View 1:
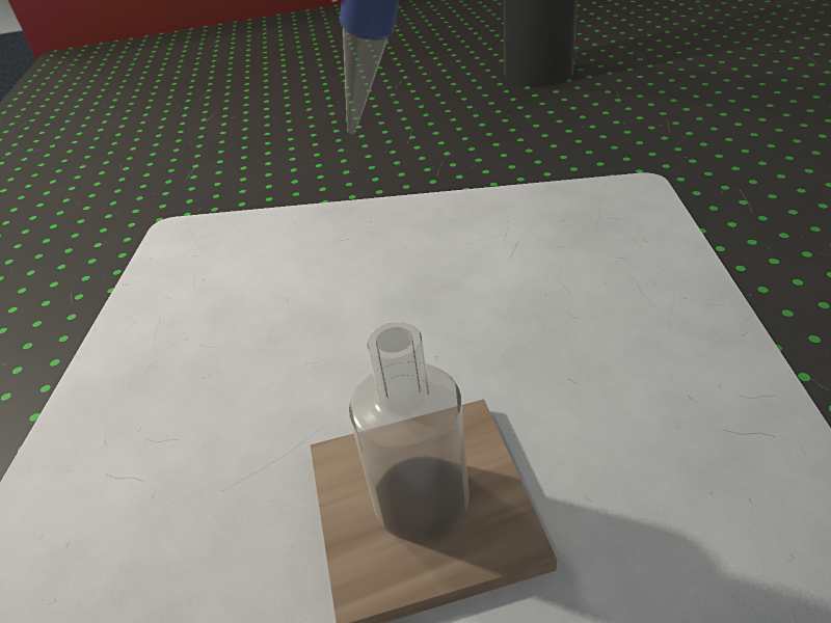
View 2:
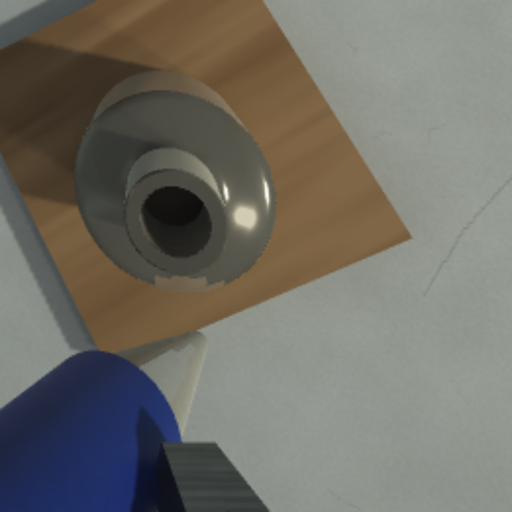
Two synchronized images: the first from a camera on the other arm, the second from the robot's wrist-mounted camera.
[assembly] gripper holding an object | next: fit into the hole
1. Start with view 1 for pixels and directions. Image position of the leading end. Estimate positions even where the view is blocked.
(351, 131)
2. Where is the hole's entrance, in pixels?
(394, 339)
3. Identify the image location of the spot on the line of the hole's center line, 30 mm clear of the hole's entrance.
(380, 256)
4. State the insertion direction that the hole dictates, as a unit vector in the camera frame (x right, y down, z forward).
[0.10, 0.76, 0.64]
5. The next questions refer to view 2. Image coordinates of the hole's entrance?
(175, 221)
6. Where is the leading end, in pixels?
(198, 341)
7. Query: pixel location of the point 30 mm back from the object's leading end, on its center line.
(77, 462)
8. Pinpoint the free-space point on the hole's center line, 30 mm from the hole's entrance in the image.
(181, 272)
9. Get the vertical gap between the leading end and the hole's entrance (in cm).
6.62 cm
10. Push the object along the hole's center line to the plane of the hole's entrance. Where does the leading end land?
(177, 201)
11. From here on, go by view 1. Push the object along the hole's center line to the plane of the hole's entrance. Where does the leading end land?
(389, 347)
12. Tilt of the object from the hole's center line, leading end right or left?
Left
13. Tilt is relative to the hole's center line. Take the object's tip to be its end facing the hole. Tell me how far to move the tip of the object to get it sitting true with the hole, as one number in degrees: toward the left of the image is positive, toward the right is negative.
-17°
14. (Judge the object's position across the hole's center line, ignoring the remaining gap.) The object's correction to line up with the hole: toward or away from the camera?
Away
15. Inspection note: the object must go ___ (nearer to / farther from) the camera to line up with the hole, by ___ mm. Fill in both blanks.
Farther from, 2.8 mm
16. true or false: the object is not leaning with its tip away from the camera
false
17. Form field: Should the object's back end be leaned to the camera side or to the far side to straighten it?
The back end should be leaned 7° to the far side.
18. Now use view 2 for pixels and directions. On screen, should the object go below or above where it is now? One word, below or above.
below
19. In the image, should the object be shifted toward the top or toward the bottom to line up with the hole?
Toward the bottom
